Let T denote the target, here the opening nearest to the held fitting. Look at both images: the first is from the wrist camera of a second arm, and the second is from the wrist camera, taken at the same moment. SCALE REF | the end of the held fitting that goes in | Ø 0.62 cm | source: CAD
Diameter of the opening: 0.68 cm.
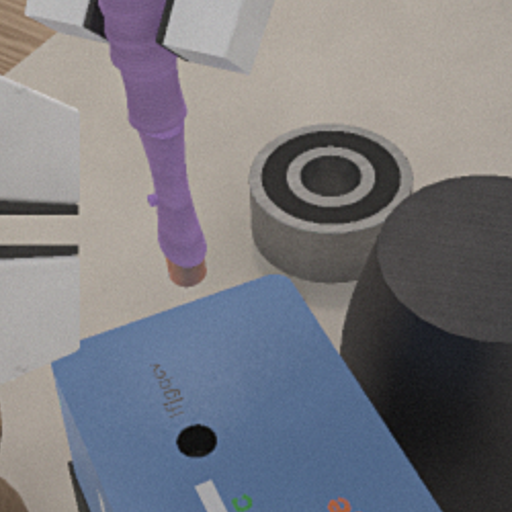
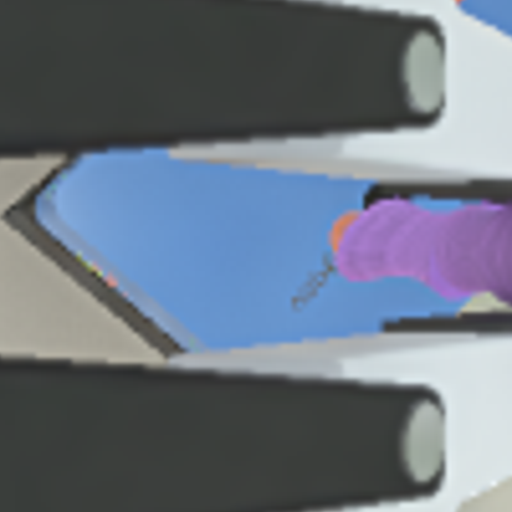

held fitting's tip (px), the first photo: [188, 273]
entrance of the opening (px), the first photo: [196, 441]
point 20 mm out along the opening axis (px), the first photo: [189, 367]
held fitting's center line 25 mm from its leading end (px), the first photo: [167, 163]
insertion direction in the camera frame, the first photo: [0.05, 0.71, 0.70]
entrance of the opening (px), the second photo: [388, 204]
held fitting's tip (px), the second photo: [356, 237]
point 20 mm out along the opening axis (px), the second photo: [434, 199]
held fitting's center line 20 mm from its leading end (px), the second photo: [418, 243]
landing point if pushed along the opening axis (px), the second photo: [298, 240]
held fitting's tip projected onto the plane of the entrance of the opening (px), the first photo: [198, 380]

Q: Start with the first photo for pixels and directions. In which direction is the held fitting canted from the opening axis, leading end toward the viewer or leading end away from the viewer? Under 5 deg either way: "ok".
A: ok

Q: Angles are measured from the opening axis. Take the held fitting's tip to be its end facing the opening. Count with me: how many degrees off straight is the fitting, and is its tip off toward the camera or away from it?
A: 1.7 degrees, away from the camera.

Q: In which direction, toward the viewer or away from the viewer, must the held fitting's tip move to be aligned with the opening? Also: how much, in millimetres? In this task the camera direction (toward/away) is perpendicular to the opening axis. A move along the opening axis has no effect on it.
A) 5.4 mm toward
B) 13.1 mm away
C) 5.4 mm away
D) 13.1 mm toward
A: D

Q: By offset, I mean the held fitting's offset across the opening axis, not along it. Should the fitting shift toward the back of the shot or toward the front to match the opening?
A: Toward the front

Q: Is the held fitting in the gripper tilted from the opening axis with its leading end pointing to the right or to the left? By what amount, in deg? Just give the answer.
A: 3.6 deg right

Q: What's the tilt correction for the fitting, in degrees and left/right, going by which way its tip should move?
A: 3.6° left
